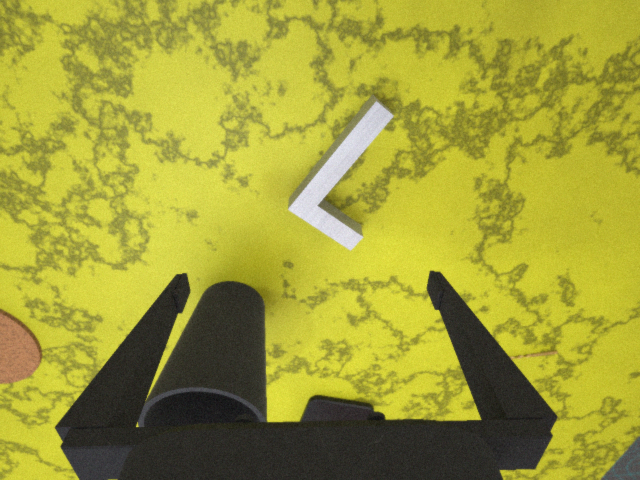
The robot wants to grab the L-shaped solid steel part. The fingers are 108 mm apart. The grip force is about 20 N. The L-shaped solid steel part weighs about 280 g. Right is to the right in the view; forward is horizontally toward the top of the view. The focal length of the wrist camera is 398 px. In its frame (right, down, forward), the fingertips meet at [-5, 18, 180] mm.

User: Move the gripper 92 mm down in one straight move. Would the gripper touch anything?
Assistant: No

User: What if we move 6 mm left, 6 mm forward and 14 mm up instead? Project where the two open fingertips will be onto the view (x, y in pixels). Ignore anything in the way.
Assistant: [162, 292] and [423, 288]

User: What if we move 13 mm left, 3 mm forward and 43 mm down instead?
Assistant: [183, 227] and [383, 226]
